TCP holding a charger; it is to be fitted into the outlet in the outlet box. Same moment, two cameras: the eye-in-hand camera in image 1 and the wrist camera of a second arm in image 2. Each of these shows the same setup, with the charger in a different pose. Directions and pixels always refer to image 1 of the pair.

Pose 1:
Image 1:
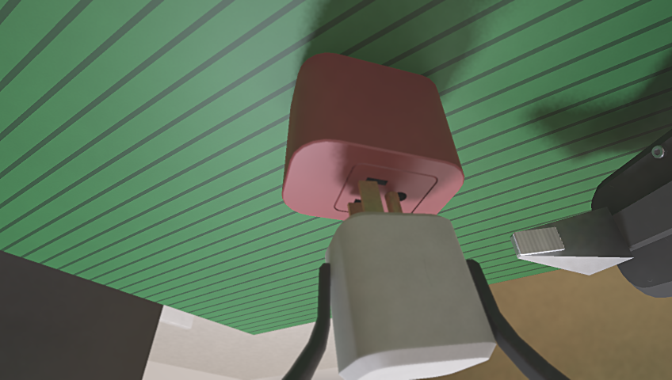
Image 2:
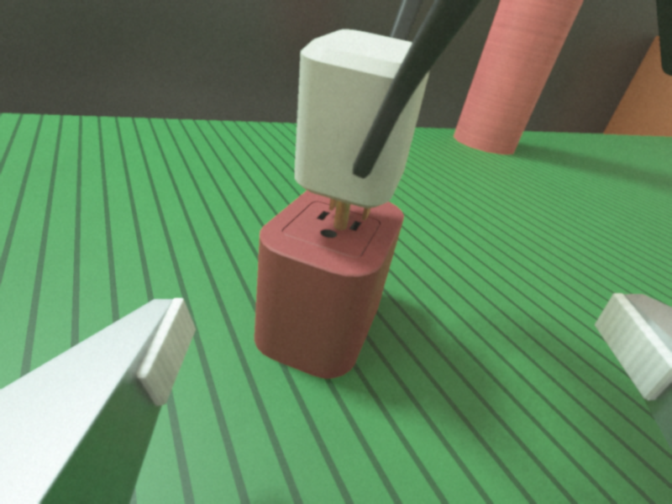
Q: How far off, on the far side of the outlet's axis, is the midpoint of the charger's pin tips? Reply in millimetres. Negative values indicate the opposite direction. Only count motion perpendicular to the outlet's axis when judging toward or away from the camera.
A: -4
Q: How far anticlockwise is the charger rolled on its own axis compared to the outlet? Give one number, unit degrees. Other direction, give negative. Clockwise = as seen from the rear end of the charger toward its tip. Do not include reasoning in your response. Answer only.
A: 2
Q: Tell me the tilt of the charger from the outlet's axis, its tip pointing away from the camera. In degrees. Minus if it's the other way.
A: -3
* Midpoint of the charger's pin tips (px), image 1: (375, 193)
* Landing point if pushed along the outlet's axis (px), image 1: (374, 188)

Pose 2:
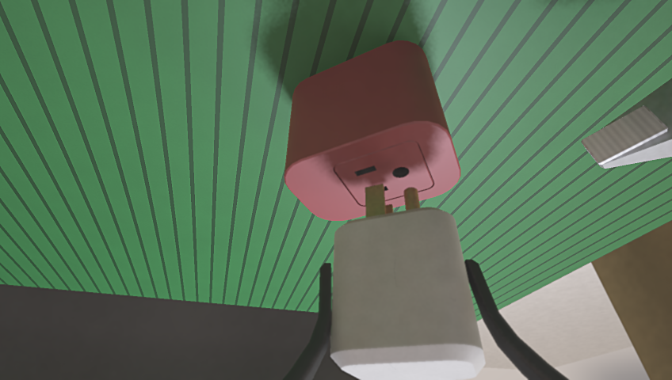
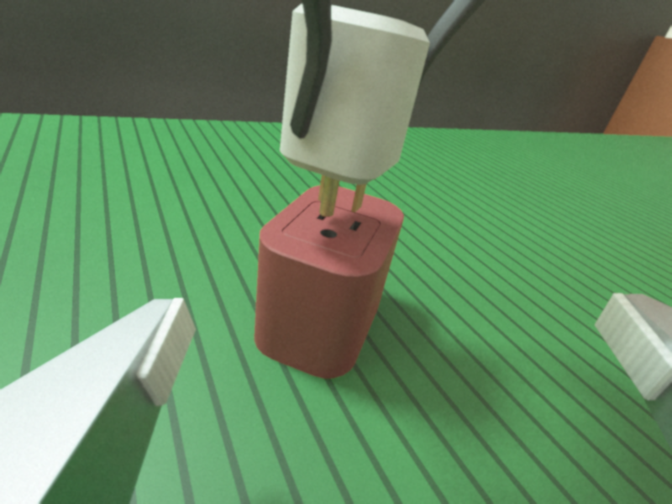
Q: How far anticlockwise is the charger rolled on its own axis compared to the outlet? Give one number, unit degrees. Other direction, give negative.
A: -5
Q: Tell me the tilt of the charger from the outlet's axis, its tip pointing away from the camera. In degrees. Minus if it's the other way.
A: -1
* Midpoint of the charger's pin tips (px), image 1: (393, 193)
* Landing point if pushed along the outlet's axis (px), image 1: (391, 176)

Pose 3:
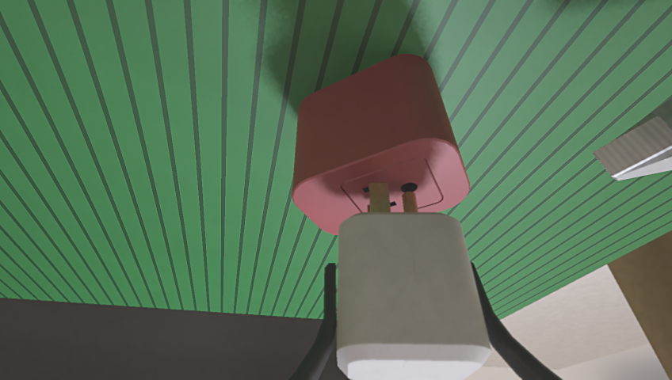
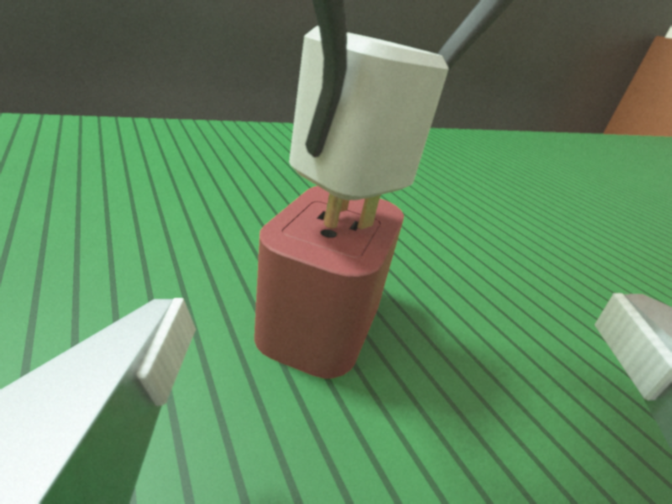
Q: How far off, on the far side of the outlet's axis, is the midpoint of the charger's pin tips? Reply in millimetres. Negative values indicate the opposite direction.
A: -2
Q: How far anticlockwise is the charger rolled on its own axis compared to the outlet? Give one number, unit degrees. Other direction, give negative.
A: -26
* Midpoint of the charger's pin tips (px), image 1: (391, 194)
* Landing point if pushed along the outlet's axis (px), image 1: (390, 189)

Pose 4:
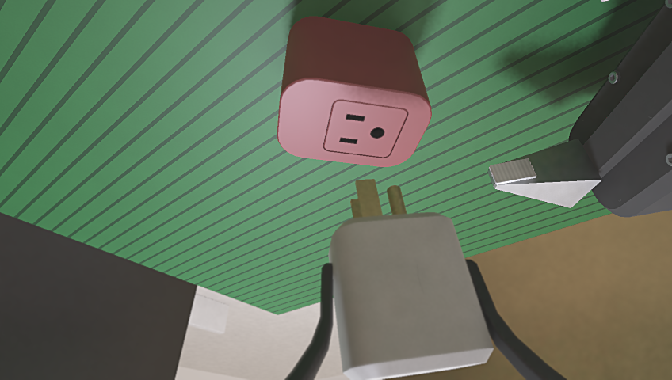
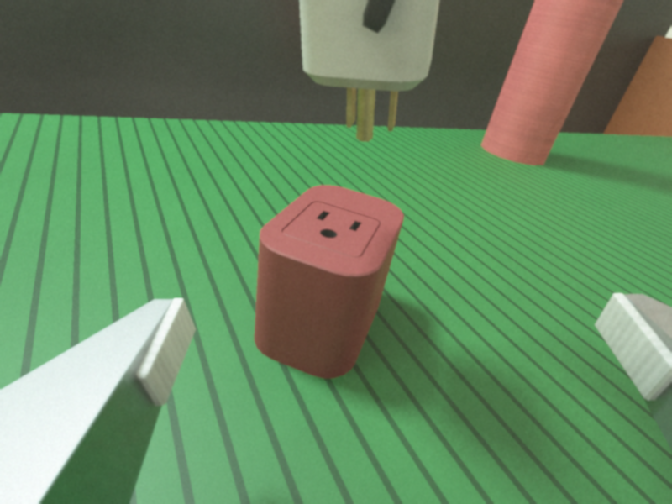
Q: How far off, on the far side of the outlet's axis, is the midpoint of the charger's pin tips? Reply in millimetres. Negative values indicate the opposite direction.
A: -5
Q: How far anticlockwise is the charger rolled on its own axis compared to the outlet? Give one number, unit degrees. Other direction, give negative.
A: 6
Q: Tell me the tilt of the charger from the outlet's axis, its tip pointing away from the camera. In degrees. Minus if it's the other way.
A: -9
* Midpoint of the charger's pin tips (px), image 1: (376, 189)
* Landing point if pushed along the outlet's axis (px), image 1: (368, 121)
